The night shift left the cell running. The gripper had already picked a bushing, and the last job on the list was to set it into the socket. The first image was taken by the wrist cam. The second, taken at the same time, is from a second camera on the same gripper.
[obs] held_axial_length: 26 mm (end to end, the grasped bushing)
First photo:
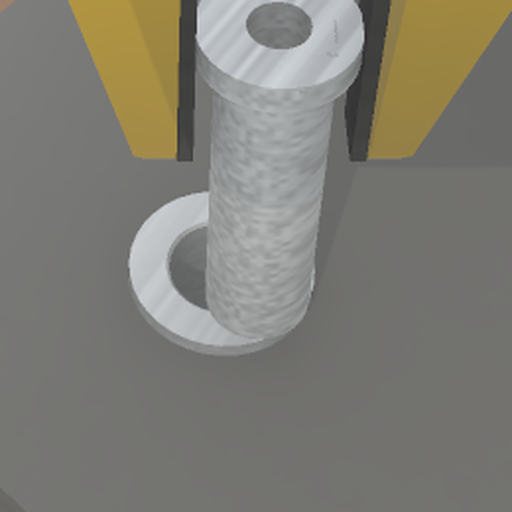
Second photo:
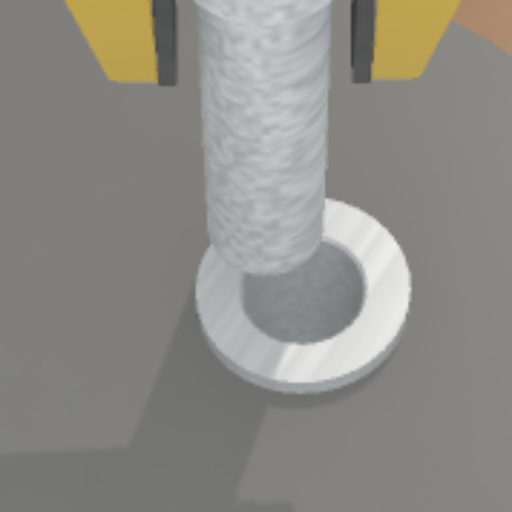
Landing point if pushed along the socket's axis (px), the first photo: x=255, y=308
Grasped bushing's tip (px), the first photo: x=257, y=294
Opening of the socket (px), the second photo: x=302, y=288
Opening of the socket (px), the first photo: x=221, y=265

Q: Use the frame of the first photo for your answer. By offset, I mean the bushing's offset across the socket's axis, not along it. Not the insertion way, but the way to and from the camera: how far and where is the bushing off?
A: 3 mm too close to the camera

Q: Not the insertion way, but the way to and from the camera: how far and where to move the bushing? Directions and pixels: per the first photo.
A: 3 mm farther from the camera
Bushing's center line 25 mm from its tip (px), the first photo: x=277, y=42
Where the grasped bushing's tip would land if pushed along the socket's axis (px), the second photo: x=266, y=240

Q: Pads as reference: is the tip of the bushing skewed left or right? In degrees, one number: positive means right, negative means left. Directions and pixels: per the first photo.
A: 0.0
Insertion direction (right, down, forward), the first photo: [-0.03, 0.68, 0.73]

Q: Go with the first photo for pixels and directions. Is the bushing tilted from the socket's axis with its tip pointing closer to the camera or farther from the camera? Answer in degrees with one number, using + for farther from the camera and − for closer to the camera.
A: -0.6
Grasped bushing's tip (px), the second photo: x=265, y=224

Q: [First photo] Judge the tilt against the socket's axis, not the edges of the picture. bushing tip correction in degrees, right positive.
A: -2.1

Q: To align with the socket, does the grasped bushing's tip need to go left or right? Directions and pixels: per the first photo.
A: Left

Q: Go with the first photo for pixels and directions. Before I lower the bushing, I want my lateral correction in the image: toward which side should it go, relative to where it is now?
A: The left.
